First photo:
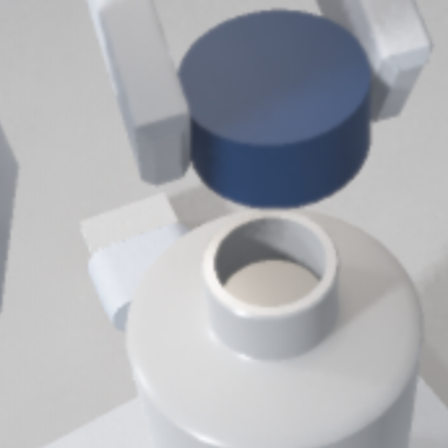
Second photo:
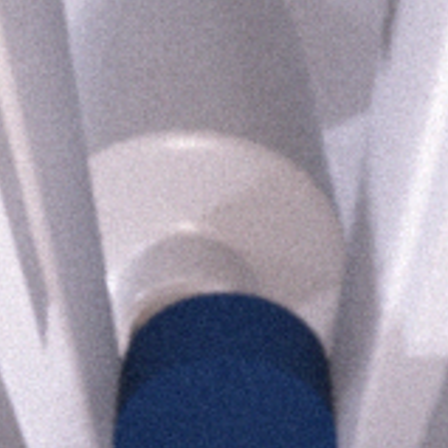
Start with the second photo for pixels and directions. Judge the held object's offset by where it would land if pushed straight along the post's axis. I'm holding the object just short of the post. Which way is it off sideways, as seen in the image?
Right.
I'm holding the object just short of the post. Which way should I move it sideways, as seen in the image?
Left.
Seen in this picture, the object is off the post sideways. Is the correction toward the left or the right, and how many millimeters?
Toward the left, 4.3 mm
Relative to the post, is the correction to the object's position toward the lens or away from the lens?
Away from the lens
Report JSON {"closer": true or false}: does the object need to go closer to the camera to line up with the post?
{"closer": false}
